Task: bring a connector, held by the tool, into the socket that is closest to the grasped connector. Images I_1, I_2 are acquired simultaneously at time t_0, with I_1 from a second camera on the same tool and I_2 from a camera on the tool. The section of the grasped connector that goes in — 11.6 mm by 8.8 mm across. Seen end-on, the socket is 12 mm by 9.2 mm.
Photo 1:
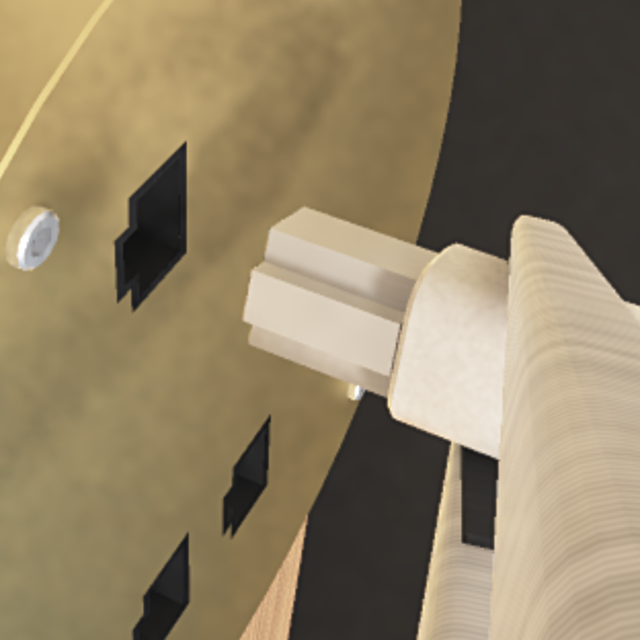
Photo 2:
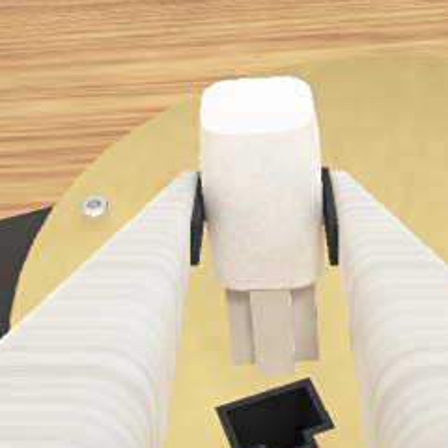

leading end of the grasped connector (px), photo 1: [274, 273]
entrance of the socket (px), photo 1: [159, 227]
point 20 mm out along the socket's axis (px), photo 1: [347, 301]
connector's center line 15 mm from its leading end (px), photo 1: [421, 327]
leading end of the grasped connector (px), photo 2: [275, 344]
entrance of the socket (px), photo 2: [274, 417]
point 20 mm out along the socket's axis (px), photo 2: [270, 303]
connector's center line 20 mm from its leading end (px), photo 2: [266, 227]
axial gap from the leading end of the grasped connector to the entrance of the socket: 0.0121 m
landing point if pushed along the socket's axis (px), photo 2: [278, 412]
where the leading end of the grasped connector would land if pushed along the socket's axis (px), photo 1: [163, 229]
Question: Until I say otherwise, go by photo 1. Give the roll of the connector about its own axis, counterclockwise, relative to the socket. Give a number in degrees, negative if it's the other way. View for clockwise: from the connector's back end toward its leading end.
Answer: -20
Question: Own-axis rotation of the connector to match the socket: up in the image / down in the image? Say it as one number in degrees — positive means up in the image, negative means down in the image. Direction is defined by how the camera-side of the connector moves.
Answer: -20
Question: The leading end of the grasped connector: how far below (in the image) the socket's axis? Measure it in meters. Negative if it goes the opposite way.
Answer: 0.0001
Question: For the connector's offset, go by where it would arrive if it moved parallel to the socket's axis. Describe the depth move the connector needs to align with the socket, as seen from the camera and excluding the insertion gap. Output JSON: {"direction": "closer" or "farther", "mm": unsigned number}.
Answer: {"direction": "closer", "mm": 1.1}
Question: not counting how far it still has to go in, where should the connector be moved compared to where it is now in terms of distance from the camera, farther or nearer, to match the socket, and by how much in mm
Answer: nearer, 1.1 mm
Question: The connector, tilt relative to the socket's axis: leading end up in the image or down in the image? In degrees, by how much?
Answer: 1 deg down
